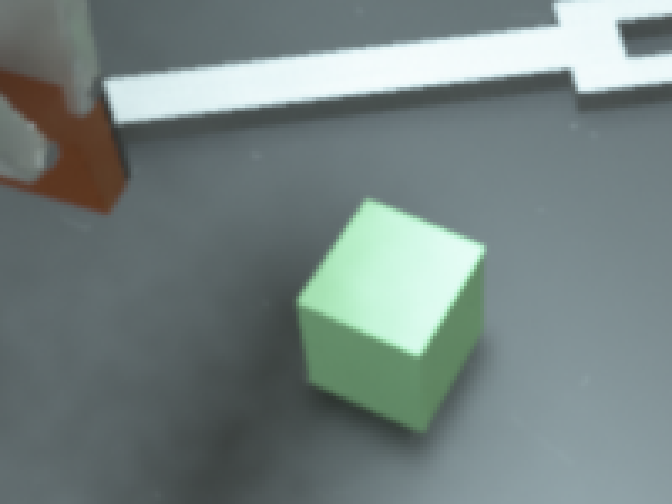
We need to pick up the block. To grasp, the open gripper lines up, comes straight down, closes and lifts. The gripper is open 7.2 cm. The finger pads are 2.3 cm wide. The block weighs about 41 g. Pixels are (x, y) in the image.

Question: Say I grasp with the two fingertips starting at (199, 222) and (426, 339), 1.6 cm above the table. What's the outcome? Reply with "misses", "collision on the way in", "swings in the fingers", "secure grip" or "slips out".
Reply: collision on the way in
